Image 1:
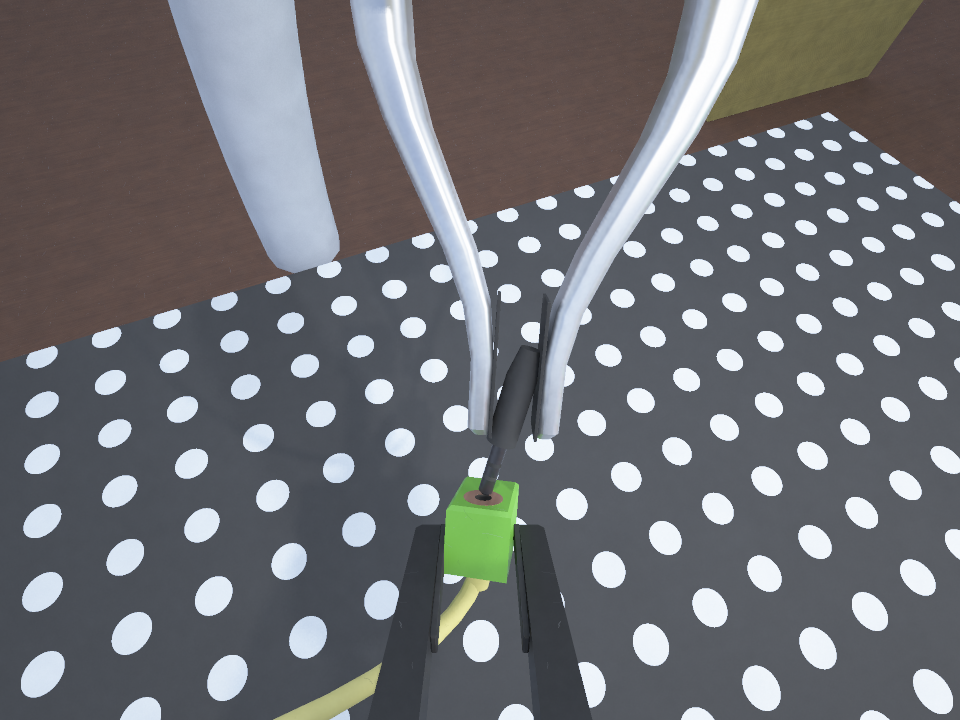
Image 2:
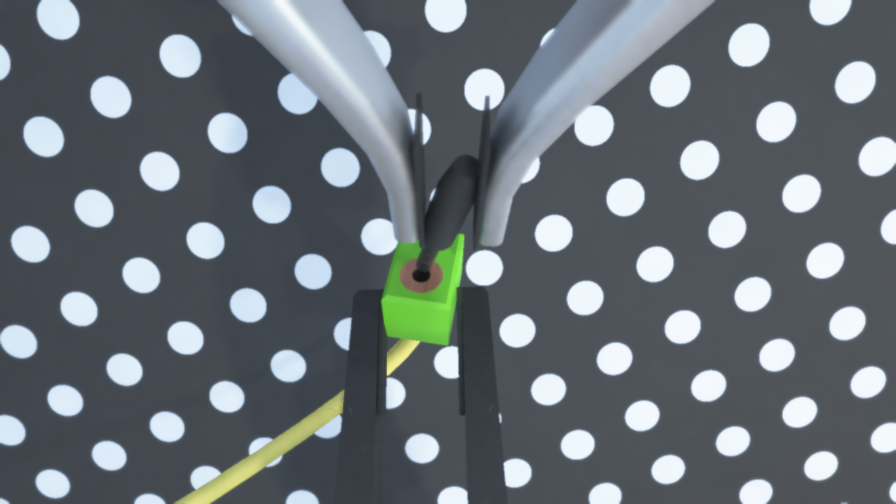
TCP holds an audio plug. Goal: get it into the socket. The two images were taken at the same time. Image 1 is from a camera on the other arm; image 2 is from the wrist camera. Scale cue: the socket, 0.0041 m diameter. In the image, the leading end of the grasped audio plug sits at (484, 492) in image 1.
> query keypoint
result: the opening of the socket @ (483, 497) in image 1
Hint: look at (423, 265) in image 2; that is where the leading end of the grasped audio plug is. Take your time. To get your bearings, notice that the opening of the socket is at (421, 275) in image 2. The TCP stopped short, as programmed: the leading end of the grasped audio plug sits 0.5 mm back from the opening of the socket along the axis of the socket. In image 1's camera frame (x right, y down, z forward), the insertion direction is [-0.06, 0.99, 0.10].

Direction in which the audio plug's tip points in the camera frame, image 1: [-0.27, 0.93, 0.26]
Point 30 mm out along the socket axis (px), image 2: (418, 175)
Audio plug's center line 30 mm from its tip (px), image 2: (456, 190)
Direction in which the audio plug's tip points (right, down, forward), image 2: [-0.23, 0.44, 0.87]
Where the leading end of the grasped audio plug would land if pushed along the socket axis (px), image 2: (423, 266)
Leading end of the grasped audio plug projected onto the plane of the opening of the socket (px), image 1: (484, 494)
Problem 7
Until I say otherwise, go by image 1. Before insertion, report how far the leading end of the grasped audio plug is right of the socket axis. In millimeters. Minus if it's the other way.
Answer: 0
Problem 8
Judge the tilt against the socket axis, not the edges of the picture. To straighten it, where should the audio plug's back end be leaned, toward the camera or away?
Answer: It should be leaned away from the camera.
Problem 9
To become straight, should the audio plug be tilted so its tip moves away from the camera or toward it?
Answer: It should be tilted so its tip moves toward the camera.
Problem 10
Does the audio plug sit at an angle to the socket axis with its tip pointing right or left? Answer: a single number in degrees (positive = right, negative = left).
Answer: -13
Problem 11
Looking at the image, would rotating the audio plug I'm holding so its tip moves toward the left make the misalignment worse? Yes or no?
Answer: Yes
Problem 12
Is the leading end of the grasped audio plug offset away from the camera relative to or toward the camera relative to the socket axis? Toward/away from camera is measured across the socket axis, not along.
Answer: Away
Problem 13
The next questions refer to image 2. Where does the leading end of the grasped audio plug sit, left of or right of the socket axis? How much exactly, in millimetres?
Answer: 0 mm
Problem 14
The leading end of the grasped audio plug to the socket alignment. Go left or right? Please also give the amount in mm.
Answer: 0 mm
